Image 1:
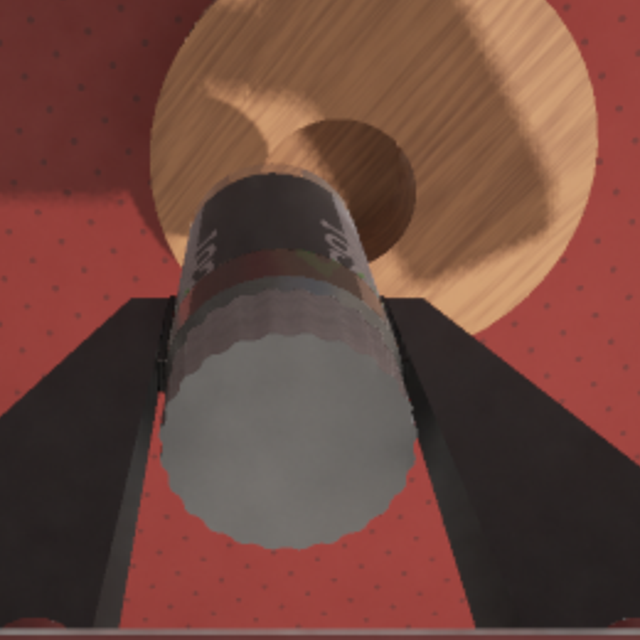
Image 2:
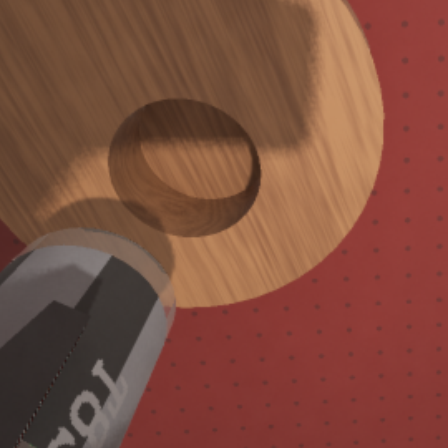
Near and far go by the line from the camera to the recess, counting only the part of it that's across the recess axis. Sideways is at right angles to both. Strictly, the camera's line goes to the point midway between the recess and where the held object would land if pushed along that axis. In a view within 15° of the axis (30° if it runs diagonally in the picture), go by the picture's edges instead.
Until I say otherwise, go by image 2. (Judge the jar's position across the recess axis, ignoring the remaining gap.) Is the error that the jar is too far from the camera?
Yes

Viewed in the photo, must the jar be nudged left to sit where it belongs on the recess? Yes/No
No
